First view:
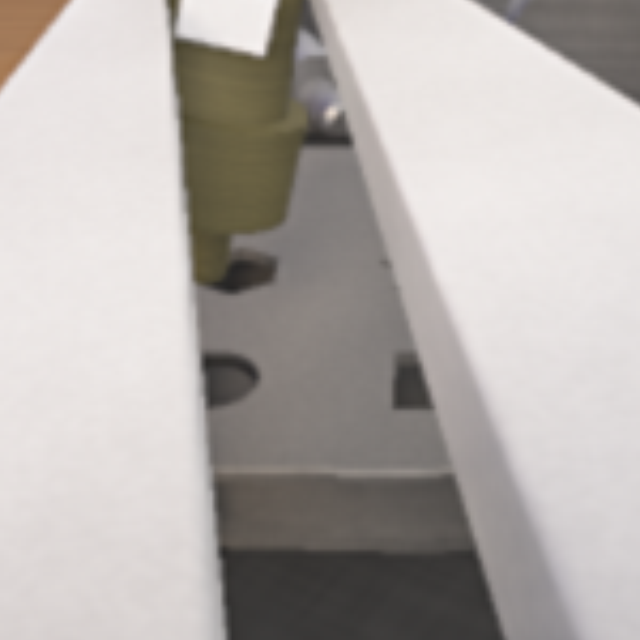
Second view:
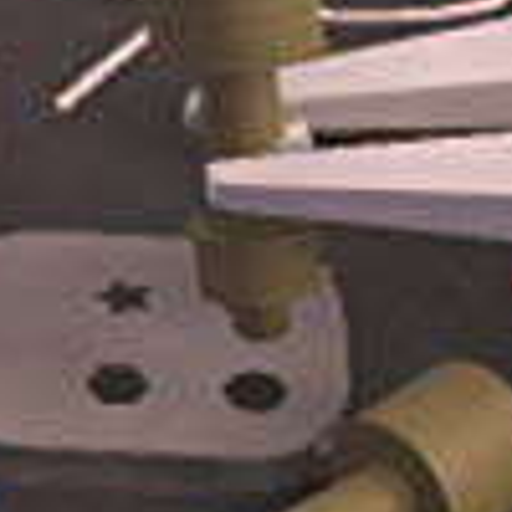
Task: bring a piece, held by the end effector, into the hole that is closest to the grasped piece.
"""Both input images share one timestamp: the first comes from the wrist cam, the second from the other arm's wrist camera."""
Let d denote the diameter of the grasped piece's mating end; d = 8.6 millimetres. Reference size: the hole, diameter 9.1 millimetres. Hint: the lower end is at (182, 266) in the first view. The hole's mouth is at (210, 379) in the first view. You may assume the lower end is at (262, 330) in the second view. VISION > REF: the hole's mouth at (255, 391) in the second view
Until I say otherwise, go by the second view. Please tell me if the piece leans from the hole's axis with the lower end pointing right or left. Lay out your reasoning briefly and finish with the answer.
Lower end at (262, 330)
30 mm back along its center line: (244, 138)
If it were straight, that would be at (278, 164)
The difference has a component of 36.5 px left
At about 7.18 px/mm, that's 36.5 / 7.18 = 5.1 mm
Its back end leans asin(5.1 / 30) = 10° that way, so its lower end points right
=> right
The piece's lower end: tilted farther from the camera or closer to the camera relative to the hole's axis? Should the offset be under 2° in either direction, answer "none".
closer
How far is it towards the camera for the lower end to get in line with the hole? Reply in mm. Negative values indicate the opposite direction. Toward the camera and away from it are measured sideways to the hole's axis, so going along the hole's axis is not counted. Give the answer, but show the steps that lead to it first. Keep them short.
The second view: lower end at (262, 330), hole at (255, 391)
The first view: lower end at (182, 266), hole at (210, 379)
Let g be the gap along the axis, d the offset away from the second view's camera, and s the offset to the right in the second view
s ≈ 0.2 mm
In the second view it looks 9.1 mm out along the axis: 0.75 g + 0.66 d = 9.1
In the first view it looks -1.4 mm across the axis (right is positive): 0.96 d - 0.27 s = -1.4
Solving: g = 13.4 mm, d = -1.4 mm
=> -1.4
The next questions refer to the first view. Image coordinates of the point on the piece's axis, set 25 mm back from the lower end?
(230, 25)
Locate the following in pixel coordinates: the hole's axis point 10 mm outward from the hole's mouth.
(199, 294)
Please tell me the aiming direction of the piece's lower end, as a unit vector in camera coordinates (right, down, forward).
[-0.17, 0.94, 0.28]
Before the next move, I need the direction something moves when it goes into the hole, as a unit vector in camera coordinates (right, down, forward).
[0.12, 0.92, 0.38]
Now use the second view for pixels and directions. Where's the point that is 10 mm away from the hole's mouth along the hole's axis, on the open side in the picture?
(260, 342)
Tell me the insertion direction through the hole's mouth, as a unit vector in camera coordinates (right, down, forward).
[-0.01, 0.68, 0.73]
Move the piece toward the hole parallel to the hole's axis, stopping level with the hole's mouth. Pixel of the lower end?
(256, 397)
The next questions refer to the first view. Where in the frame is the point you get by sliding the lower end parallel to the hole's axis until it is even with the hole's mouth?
(196, 380)
